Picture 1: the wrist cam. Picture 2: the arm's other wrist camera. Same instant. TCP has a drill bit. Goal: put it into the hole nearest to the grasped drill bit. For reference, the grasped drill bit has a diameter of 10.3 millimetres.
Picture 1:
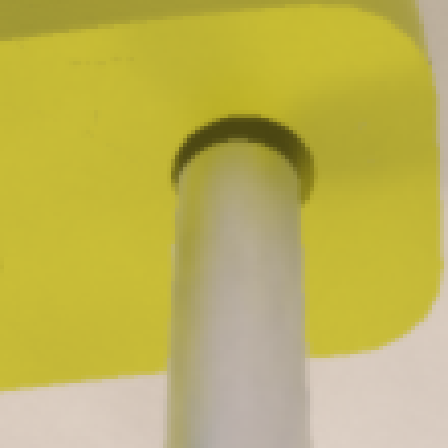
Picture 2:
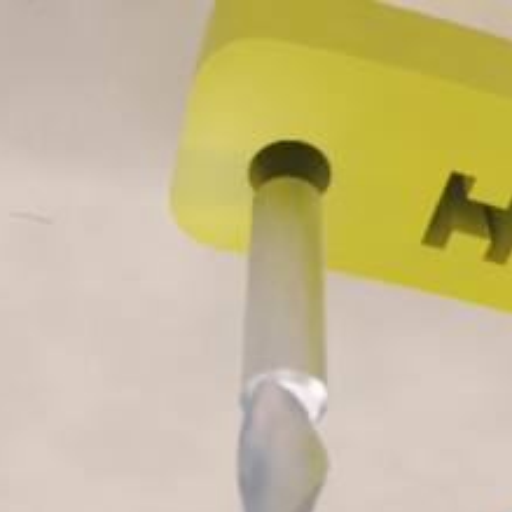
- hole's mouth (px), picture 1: (243, 175)
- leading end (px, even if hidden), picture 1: (238, 184)
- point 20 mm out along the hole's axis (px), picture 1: (245, 304)
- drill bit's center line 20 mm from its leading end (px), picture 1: (237, 321)
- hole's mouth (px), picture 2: (289, 174)
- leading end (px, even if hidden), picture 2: (287, 202)
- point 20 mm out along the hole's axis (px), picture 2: (286, 248)
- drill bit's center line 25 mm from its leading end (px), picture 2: (285, 303)
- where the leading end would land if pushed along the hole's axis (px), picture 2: (287, 185)
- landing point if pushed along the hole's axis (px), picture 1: (238, 156)
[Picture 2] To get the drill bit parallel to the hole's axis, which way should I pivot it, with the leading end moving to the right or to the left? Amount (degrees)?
1 degree right
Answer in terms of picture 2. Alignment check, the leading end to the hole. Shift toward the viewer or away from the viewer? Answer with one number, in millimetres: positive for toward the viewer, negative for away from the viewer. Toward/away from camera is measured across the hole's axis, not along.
+2.0
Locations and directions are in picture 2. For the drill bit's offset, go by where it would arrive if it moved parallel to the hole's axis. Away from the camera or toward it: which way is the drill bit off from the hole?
away
